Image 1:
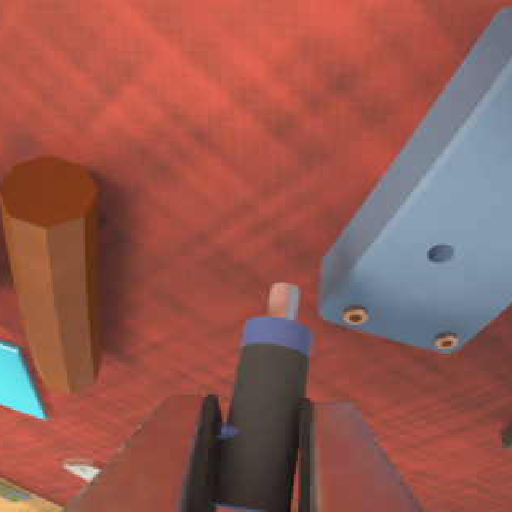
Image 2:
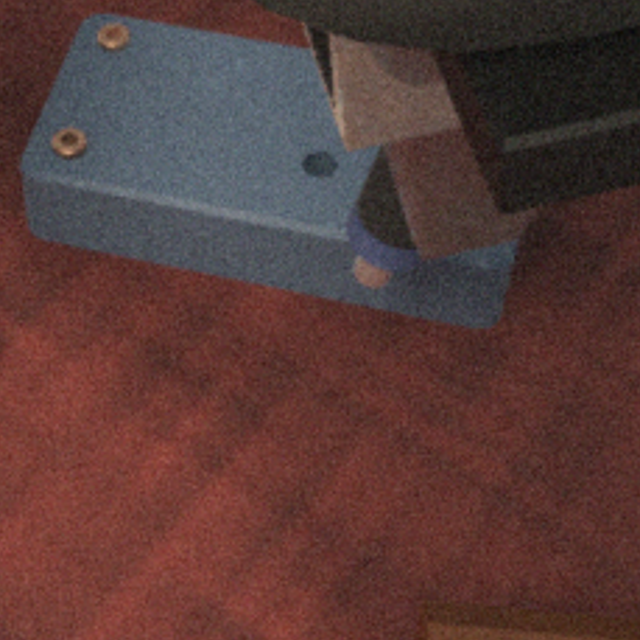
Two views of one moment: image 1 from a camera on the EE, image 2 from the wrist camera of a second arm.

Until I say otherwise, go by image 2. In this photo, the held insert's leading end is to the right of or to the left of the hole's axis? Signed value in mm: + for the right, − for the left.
7.1
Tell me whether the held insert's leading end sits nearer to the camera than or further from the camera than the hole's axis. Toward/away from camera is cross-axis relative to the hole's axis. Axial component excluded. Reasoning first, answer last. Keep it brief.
Image 2: leading end at [371, 272], hole at [320, 164]
Image 1: leading end at [285, 289], hole at [440, 253]
Let g be the gap along the axis, d the offset away from image 2's camera, and s the offset to the right in image 2
s ≈ 7.1 mm
In image 2 it looks -11.2 mm out along the axis: 0.67 g + 0.74 d - 0.02 s = -11.2
In image 1 it looks -22.2 mm across the axis (right is positive): 0.83 d - 0.56 s = -22.2
Solving: g = 7.7 mm, d = -22.0 mm
Final answer: nearer
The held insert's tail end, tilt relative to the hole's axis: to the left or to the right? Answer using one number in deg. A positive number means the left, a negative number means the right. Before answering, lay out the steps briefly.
Leading end at [371, 272]
10 mm back along its center line: [398, 216]
If it were straight, that would be at [378, 213]
The difference has a component of 19.8 px to the right
At about 9.74 px/mm, that's 19.8 / 9.74 = 2.0 mm
Its tail end leans asin(2.0 / 10) = 12° that way, so its leading end points to the left
Final answer: -12
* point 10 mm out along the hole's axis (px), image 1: [449, 304]
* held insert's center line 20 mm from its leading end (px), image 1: [264, 424]
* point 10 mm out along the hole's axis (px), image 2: [324, 107]
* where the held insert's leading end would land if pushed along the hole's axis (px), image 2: [365, 317]
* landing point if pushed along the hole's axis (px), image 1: [290, 248]
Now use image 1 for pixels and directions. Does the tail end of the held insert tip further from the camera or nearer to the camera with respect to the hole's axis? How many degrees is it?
11° further
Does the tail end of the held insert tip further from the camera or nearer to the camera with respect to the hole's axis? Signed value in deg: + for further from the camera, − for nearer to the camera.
11
